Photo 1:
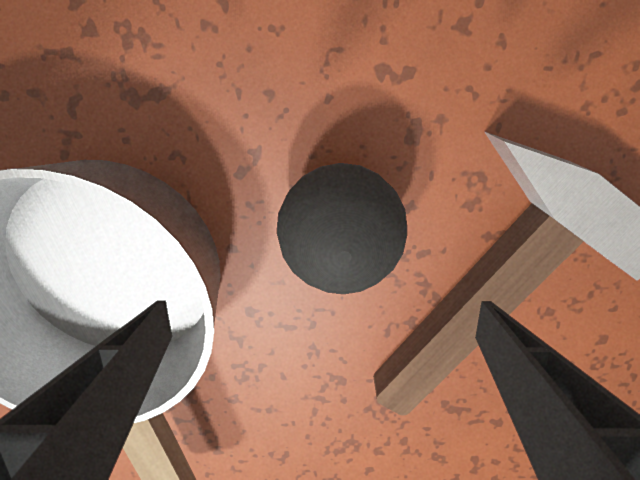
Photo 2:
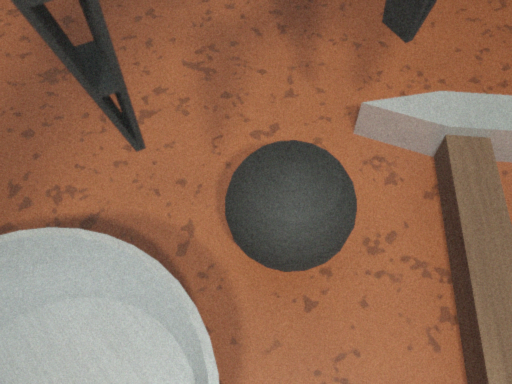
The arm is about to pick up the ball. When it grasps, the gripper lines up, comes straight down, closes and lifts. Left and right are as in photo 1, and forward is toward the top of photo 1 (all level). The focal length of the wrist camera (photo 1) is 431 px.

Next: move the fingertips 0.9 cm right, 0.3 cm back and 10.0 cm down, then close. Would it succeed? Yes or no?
Yes

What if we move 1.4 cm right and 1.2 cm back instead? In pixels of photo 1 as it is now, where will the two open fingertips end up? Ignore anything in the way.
[219, 350] and [517, 351]

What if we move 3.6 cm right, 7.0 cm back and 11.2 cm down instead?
[304, 311] and [460, 312]

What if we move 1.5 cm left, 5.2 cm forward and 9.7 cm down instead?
[190, 107] and [394, 107]
